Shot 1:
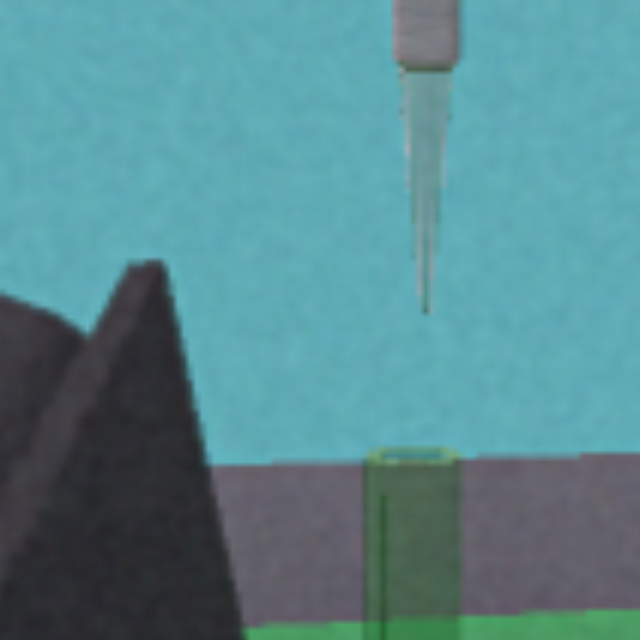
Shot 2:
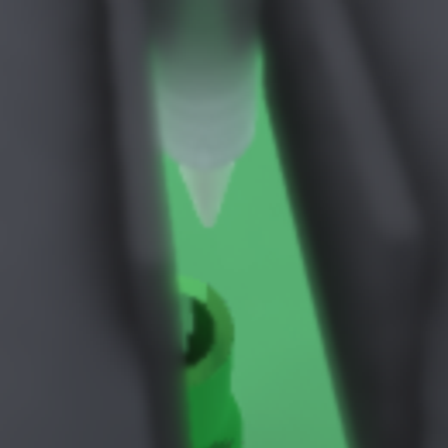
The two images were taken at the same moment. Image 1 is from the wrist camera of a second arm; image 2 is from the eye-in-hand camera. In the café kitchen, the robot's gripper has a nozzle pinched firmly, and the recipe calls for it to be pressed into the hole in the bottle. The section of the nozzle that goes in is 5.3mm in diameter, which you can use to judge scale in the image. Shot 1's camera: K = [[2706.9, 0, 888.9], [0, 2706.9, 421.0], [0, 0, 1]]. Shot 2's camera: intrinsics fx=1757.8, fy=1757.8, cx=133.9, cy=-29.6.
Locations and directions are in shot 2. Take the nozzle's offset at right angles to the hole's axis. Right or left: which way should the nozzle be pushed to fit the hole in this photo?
It should be pushed to the left.

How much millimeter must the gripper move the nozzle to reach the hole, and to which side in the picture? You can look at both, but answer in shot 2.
2.7 mm to the left

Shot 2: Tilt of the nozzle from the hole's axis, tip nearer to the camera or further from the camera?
further

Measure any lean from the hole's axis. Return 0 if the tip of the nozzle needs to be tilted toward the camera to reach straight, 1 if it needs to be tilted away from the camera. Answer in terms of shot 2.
0

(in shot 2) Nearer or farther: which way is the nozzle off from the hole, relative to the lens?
Farther
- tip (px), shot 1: (425, 311)
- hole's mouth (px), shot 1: (414, 454)
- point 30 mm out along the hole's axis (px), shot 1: (413, 149)
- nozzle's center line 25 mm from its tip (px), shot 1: (426, 60)
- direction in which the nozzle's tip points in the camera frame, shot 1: [-0.05, 0.97, 0.24]
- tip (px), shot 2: (208, 221)
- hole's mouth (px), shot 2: (177, 331)
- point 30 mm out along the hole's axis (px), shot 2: (171, 213)
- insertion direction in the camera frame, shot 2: [0.03, 0.45, 0.89]
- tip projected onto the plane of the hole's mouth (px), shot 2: (207, 272)
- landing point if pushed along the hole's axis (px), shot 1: (425, 444)

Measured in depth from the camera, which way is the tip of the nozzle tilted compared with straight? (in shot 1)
Away from the camera

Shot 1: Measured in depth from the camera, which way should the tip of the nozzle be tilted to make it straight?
Toward the camera

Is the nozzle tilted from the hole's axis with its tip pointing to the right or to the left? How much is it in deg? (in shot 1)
0°
